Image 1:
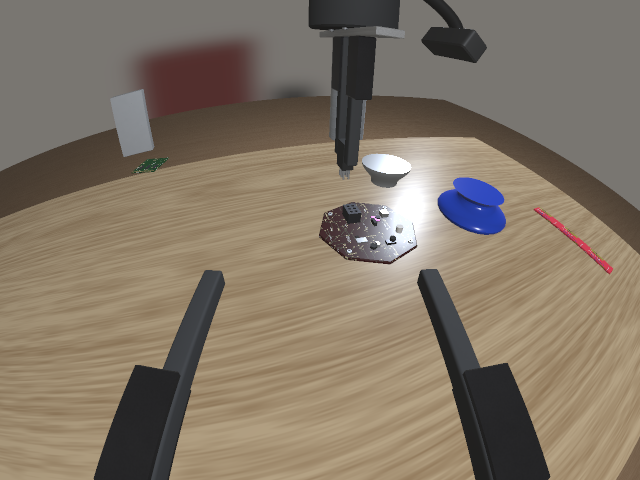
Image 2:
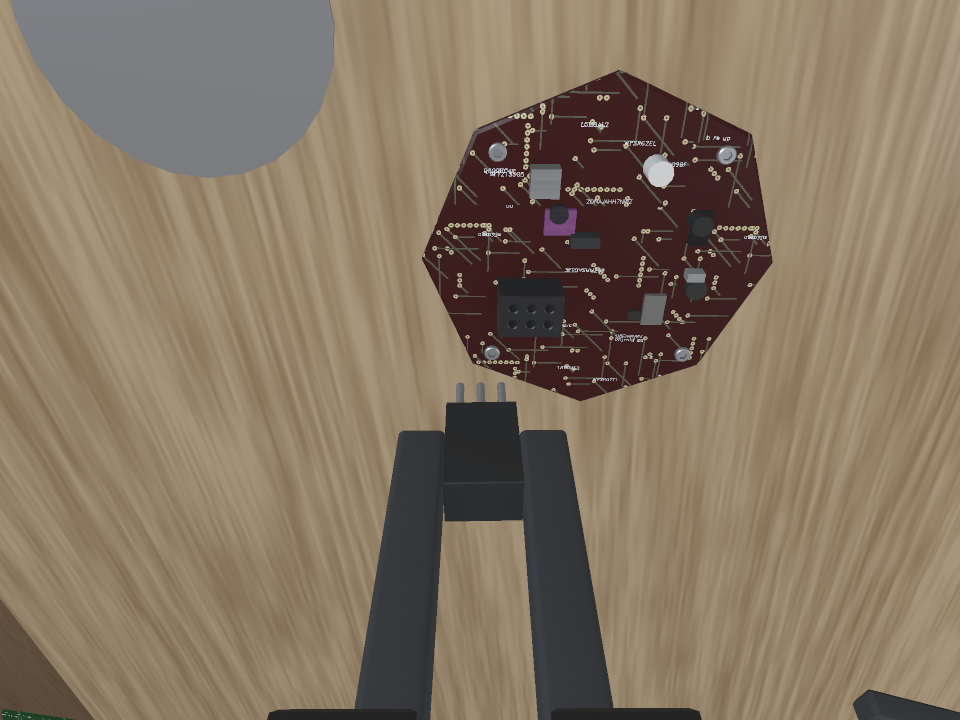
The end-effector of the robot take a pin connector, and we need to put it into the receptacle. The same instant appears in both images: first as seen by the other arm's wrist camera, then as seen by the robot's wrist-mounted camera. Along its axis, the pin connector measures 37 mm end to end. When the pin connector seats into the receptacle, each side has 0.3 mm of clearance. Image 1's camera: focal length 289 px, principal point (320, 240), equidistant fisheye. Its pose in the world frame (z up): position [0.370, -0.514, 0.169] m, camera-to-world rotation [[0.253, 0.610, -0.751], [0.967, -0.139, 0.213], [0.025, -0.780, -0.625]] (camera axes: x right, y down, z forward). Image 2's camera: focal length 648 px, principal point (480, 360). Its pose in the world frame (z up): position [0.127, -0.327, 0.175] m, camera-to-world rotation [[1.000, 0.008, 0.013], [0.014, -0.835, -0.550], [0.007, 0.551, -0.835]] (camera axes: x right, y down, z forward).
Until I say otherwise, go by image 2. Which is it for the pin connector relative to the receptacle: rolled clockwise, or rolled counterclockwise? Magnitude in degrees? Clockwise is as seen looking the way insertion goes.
Counterclockwise, 1°
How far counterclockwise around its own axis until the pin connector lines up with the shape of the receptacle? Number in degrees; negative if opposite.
-1
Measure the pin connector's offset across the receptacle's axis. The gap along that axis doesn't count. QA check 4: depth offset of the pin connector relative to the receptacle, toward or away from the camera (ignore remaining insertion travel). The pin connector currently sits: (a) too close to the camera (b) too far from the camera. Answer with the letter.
b
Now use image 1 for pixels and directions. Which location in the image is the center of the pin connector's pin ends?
(344, 176)
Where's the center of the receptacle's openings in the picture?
(352, 208)
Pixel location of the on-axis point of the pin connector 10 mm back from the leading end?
(344, 167)
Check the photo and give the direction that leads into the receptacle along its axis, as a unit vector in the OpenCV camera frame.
[-0.03, 0.78, 0.63]
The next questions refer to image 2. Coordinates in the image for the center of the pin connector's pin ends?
(480, 393)
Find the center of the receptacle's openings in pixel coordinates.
(531, 317)
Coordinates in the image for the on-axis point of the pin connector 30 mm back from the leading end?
(482, 477)
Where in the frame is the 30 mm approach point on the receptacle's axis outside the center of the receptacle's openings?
(539, 377)
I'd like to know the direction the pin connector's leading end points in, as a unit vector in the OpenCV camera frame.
[-0.02, -0.55, 0.83]
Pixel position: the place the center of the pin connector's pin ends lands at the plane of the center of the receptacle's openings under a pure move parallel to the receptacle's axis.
(479, 334)
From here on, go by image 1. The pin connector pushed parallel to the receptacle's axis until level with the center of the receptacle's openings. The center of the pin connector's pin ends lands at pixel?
(342, 201)
